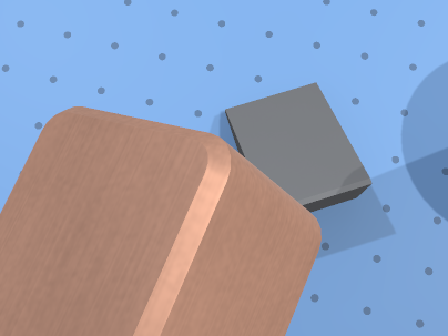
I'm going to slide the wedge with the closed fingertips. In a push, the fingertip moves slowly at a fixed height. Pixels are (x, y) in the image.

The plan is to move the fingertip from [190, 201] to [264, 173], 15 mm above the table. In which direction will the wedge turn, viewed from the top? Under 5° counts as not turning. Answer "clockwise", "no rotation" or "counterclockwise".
no rotation
